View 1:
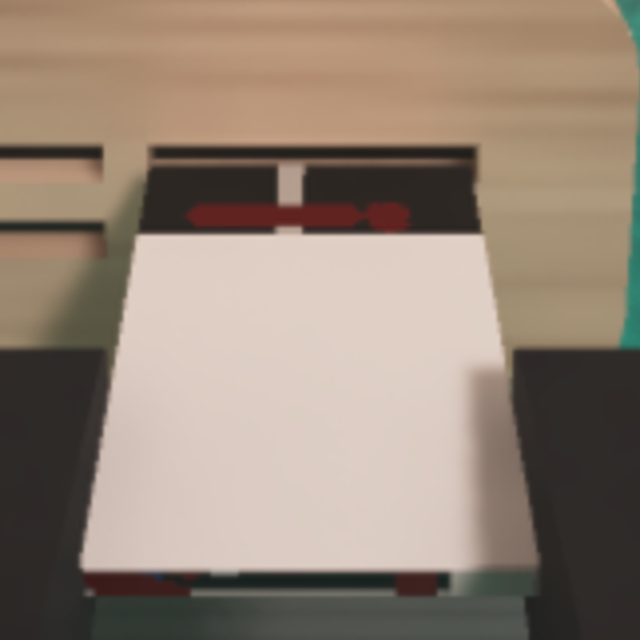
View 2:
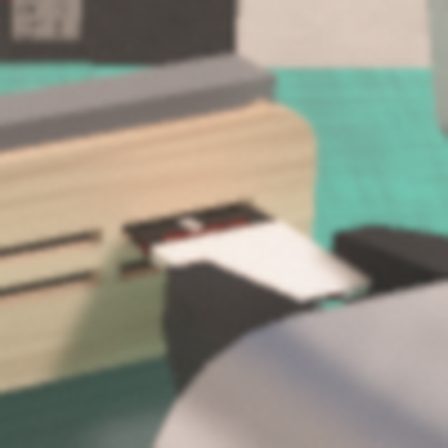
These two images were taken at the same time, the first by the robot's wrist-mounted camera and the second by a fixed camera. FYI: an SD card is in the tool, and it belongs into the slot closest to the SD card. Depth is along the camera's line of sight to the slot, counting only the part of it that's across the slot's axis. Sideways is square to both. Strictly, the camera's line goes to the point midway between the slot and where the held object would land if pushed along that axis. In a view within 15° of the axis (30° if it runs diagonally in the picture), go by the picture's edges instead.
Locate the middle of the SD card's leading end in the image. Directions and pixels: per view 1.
(310, 175)
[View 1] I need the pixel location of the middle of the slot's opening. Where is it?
(313, 164)
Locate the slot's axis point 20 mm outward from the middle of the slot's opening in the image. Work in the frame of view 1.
(313, 366)
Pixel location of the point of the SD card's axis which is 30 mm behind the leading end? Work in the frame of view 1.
(310, 548)
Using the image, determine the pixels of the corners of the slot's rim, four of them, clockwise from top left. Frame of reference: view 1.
(147, 145), (480, 145), (478, 183), (148, 182)
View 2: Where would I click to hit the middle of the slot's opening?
(187, 220)
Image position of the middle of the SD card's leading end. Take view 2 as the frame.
(190, 223)
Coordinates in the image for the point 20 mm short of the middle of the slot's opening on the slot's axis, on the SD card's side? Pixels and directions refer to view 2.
(257, 263)
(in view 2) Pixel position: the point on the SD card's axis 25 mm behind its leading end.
(279, 284)
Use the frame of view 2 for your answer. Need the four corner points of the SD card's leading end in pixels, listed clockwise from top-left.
(127, 230), (254, 204), (253, 216), (126, 242)
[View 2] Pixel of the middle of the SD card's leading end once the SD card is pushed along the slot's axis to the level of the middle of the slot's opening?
(186, 220)
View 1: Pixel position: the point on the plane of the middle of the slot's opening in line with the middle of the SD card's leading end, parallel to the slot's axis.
(310, 165)
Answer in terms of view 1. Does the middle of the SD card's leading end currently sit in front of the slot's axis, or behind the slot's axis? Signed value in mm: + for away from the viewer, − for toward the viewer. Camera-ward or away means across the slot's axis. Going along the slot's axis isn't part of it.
+0.1
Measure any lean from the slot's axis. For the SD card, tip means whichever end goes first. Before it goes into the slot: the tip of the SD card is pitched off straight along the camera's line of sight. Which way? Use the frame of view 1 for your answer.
Toward the lens
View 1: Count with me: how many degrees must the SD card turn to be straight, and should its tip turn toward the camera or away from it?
2 degrees, away from the camera.
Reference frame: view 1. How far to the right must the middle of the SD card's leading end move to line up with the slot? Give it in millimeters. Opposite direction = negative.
+0.3
